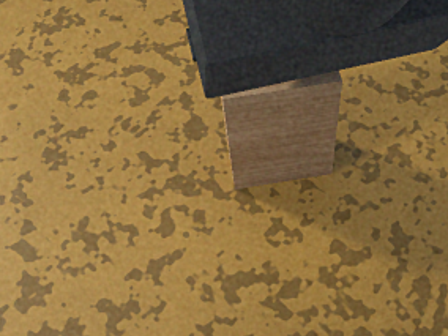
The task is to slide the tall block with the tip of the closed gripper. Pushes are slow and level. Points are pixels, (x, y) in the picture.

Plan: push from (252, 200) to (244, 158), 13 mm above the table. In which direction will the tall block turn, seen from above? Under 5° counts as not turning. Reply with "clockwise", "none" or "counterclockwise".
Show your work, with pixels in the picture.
In the picture, it goes mostly up.
The center of mass is at (278, 118). Projected to the push's height, it's at (278, 148).
The push's line passes left of the center of mass.
Pushing up, left of the center of mass, turns it clockwise.
Answer: clockwise
